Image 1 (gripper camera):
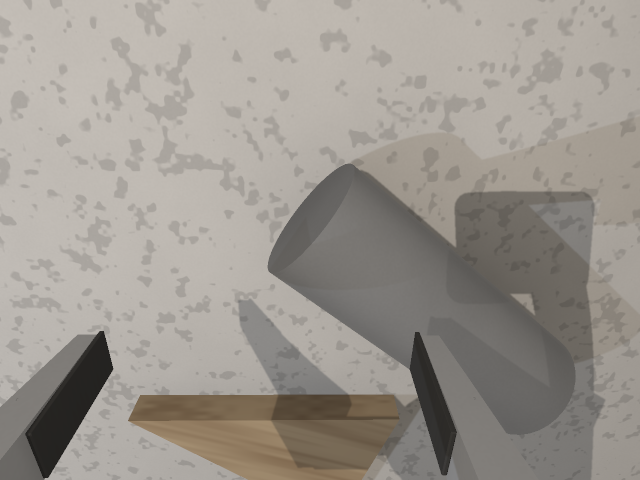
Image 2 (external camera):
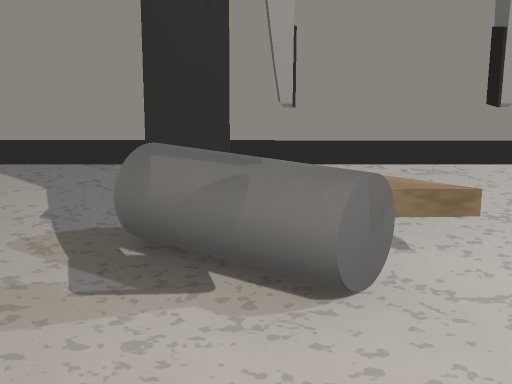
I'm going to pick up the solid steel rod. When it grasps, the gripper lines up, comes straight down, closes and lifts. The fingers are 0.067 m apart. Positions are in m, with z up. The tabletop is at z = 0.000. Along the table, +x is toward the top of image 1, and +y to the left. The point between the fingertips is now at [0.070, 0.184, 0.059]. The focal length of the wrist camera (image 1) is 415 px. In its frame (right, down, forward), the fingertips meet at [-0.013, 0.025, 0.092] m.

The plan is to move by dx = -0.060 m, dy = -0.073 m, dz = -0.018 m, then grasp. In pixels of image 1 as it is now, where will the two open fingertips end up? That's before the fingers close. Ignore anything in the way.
[401, 454] and [603, 452]

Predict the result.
The fingers miss it, and close on air.
